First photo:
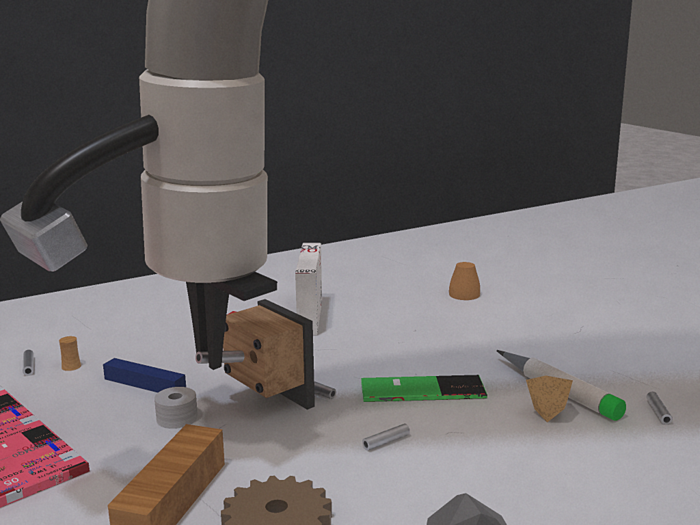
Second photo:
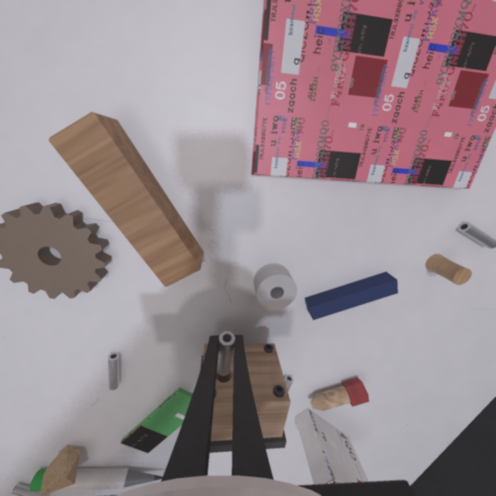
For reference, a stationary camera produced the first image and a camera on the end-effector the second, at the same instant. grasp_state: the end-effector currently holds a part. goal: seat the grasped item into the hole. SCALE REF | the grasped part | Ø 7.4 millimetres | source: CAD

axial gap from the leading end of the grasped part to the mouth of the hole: 9.1 mm
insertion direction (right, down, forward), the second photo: [-0.10, 0.92, 0.37]
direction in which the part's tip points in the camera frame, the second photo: [-0.11, 0.78, 0.61]
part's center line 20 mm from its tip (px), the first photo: (214, 357)
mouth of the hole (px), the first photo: (252, 357)
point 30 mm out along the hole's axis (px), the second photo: (227, 334)
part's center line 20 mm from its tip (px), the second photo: (225, 350)
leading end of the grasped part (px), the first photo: (240, 356)
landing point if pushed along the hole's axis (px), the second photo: (222, 380)
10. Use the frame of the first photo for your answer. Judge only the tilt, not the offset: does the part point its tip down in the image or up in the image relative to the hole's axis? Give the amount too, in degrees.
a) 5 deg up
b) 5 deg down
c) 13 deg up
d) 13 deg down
d
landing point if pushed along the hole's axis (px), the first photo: (252, 352)
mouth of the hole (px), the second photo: (223, 374)
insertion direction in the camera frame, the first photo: [0.76, -0.21, 0.61]
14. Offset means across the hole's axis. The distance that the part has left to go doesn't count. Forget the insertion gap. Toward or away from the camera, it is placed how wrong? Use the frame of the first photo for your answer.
Too much toward the camera
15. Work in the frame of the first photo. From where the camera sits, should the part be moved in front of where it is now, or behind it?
behind
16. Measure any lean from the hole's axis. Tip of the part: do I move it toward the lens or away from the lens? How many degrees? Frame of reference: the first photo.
Toward the lens, 8°
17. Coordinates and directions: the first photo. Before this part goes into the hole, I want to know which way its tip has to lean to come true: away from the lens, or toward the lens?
Toward the lens
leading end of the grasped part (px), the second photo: (223, 368)
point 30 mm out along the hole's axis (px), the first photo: (212, 370)
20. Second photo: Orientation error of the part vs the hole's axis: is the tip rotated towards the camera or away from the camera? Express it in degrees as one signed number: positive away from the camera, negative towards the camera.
16
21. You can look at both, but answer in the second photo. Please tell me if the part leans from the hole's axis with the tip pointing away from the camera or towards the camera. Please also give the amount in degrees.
16 deg away
